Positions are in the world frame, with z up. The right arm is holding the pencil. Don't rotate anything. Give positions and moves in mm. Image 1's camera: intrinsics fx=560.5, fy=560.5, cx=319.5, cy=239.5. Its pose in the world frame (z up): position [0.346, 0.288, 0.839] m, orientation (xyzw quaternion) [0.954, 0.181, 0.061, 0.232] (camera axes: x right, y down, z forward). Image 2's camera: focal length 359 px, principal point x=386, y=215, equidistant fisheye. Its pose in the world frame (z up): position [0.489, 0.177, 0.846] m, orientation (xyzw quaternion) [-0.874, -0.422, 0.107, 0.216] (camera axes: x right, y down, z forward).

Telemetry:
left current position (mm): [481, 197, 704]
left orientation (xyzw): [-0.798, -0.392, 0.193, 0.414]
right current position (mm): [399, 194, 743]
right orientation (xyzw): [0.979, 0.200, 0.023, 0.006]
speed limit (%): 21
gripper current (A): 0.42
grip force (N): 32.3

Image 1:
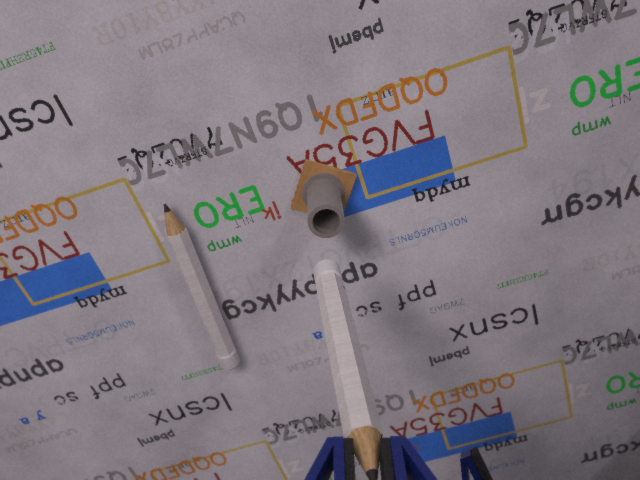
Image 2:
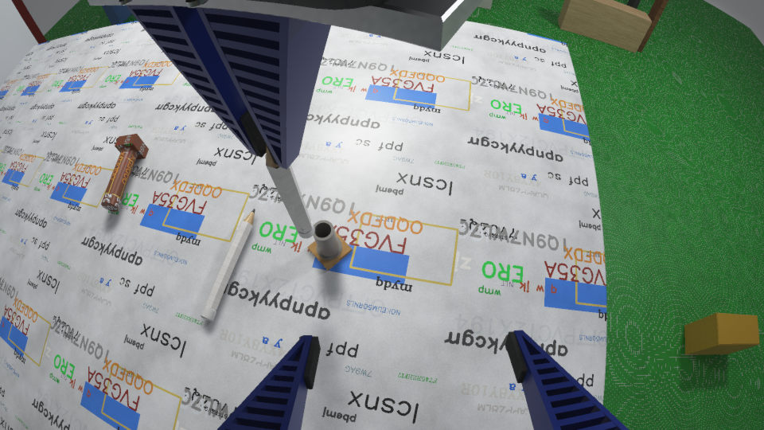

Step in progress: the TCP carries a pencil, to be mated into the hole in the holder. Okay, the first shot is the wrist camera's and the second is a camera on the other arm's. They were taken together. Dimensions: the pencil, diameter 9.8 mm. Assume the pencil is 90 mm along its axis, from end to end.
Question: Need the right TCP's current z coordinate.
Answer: 743 mm
